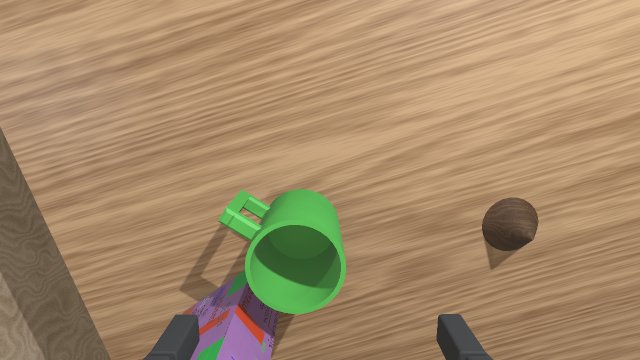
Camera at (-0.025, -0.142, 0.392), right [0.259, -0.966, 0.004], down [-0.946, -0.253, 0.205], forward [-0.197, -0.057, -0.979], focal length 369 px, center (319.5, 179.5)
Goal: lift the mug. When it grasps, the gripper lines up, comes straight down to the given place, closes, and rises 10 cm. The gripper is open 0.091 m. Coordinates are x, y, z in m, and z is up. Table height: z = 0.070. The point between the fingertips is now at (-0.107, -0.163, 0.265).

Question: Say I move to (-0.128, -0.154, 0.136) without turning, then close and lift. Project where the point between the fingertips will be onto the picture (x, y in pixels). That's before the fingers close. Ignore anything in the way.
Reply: (299, 246)

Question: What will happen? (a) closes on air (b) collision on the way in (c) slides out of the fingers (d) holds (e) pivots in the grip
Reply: d

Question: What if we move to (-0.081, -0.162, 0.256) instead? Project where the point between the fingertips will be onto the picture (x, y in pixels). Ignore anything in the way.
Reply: (332, 256)

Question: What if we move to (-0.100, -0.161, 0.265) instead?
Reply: (317, 311)

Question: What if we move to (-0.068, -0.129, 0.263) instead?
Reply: (253, 211)

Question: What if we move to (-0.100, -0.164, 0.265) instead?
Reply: (325, 312)

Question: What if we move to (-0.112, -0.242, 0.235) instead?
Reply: (473, 338)

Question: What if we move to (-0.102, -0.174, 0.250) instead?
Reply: (345, 302)
